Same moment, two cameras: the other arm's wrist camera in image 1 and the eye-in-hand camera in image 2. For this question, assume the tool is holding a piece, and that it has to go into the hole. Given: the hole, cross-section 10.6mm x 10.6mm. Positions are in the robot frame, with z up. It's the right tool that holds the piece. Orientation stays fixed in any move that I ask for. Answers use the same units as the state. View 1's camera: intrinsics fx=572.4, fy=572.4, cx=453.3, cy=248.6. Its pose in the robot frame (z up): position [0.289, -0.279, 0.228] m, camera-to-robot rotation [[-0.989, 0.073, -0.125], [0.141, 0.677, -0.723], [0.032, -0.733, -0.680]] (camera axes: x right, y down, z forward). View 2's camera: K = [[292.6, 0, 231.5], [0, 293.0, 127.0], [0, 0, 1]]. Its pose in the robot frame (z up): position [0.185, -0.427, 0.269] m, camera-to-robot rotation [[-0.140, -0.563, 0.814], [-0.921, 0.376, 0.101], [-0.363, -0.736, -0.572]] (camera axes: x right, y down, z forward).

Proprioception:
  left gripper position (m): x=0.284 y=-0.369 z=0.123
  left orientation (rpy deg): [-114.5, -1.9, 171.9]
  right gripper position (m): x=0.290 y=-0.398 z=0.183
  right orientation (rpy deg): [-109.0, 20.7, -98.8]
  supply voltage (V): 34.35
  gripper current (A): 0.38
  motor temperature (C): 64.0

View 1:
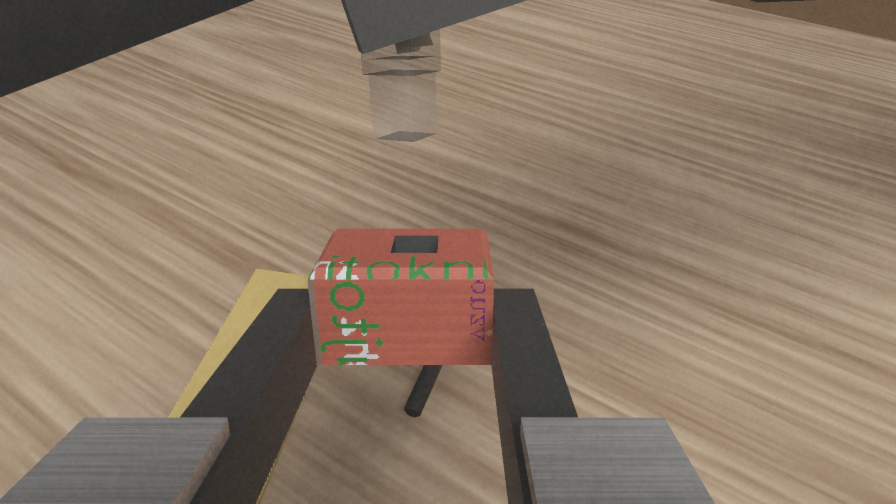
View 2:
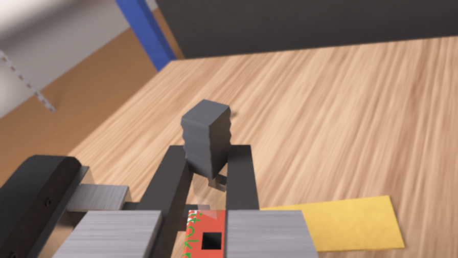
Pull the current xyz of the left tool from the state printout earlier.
x=0.284 y=-0.369 z=0.123
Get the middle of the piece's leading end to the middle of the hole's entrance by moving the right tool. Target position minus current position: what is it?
x=-0.001 y=0.011 z=-0.023
